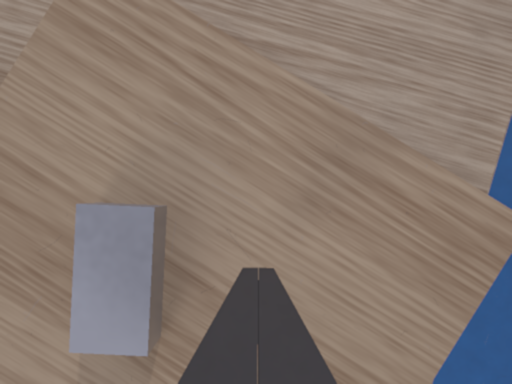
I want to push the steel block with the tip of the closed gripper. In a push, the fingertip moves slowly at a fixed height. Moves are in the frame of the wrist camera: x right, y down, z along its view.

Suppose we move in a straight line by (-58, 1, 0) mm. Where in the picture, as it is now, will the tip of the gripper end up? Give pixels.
(128, 276)

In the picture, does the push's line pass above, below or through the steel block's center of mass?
Through it

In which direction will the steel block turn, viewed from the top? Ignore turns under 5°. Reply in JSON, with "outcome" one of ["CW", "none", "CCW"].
{"outcome": "none"}

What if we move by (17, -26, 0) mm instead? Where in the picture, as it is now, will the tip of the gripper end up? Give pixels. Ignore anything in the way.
(296, 215)

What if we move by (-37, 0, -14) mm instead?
(166, 281)

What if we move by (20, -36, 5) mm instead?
(300, 193)

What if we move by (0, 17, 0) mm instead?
(258, 310)
